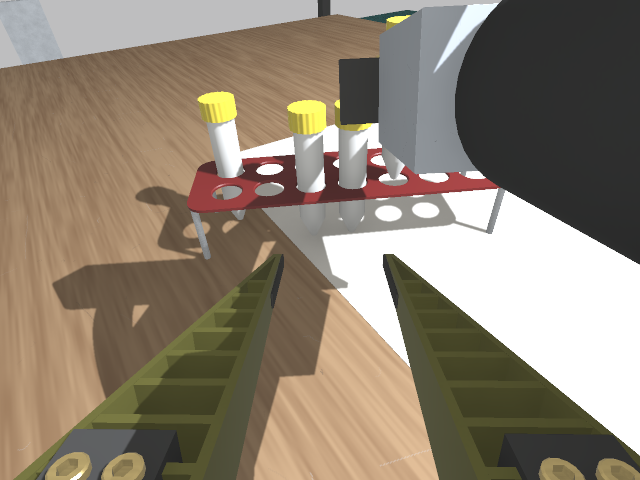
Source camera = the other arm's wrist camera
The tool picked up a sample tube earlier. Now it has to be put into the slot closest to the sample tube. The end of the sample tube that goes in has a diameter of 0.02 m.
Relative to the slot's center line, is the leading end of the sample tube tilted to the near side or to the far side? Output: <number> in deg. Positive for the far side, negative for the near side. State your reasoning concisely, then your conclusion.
If it were straight, the sample tube would be seen about 61° from end-on
It's seen about 61° from end-on
Its tail end leans 61 - 61 = 0°
So: 0

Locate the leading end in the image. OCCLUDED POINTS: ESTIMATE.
(393, 177)

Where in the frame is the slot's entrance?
(393, 177)

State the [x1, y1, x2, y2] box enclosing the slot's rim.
[378, 170, 408, 185]

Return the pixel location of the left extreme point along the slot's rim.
(378, 176)

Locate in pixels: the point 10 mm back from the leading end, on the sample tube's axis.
(394, 165)

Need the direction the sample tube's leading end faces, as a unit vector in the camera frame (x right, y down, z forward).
[0.04, 0.78, 0.63]

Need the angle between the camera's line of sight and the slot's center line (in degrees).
61°

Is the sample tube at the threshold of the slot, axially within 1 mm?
Yes

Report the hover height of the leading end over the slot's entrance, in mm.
0.2 mm

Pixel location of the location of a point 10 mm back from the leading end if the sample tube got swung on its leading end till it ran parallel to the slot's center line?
(394, 165)

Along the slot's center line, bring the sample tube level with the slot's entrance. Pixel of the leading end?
(393, 177)
